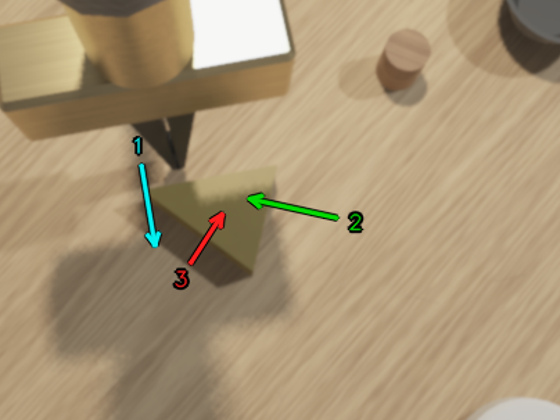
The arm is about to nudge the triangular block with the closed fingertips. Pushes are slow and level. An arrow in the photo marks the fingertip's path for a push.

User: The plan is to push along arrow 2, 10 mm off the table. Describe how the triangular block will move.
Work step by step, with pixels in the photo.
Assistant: The push goes from (336, 217) to (249, 198).
In the photo, it goes mostly left.
The center of mass is at (224, 212).
The push's line passes above the center of mass.
Pushing left, above the center of mass, turns it counterclockwise.
Answer: It slides, and turns counterclockwise by about 20° (seen from above).
